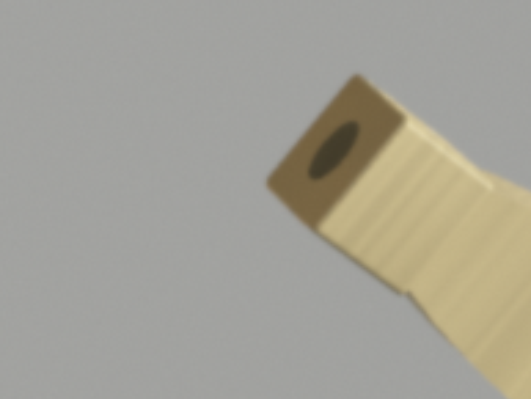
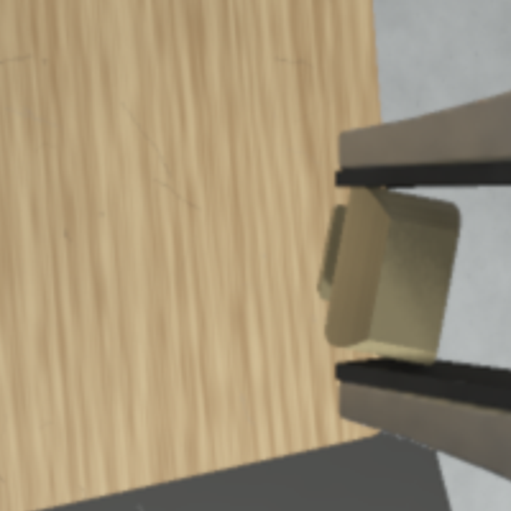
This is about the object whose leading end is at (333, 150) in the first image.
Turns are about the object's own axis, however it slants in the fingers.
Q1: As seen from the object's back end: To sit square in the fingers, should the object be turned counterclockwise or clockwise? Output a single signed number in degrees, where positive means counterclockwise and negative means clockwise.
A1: +11
